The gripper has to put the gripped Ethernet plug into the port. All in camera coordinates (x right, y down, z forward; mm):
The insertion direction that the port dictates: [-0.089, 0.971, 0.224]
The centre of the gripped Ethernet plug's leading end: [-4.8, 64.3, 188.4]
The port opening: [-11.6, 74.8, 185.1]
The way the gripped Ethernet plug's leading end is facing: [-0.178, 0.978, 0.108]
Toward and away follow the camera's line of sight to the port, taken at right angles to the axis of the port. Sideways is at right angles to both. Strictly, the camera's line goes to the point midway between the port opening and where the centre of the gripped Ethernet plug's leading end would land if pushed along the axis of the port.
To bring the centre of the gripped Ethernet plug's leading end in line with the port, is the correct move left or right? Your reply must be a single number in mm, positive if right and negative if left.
-5.9

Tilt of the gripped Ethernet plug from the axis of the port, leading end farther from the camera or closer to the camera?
Closer

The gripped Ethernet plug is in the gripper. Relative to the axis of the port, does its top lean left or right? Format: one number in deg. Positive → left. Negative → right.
-5

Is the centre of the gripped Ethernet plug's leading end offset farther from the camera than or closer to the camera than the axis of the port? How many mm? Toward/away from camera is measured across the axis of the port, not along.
Farther, 5.6 mm
